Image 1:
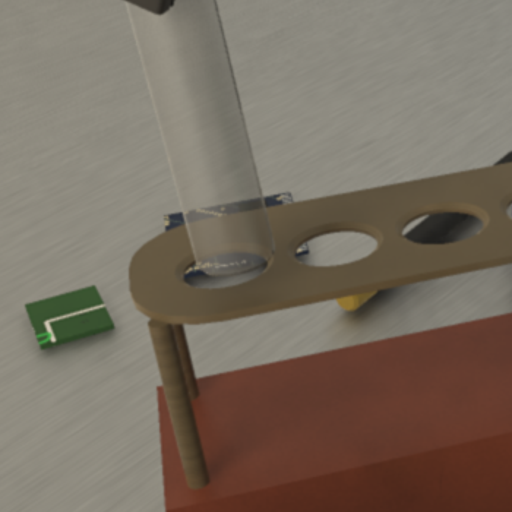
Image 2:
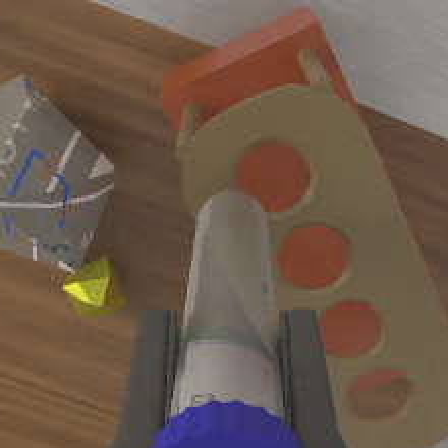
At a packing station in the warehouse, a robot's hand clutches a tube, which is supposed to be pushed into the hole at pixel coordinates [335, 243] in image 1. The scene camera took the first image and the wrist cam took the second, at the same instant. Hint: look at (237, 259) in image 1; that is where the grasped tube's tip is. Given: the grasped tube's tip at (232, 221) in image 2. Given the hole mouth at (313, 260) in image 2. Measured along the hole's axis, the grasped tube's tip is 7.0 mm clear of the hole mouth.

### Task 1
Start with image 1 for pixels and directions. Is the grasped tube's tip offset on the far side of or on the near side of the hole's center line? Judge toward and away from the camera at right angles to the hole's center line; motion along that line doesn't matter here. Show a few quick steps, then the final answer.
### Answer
Image 1: tip at (237, 259), hole at (335, 243)
Image 2: tip at (232, 221), hole at (313, 260)
Let g be the gap along the axis, d the offset away from image 1's camera, and s the offset to the right in image 1
s ≈ -21.4 mm
In image 1 it looks -0.1 mm out along the axis: 0.9 g + 0.44 d + 0.02 s = -0.1
In image 2 it looks -17.1 mm across the axis (right is positive): 0.99 d + 0.17 s = -17.1
Solving: g = 7.0 mm, d = -13.6 mm
So: near side
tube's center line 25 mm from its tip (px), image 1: (209, 151)
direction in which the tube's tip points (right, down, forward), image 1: [0.11, 0.86, 0.49]
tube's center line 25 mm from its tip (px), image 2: (231, 262)
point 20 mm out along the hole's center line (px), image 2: (321, 296)
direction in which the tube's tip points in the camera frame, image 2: [0.01, -0.30, 0.95]
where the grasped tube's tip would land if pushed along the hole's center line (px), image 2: (231, 210)
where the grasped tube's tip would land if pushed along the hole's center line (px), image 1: (243, 287)
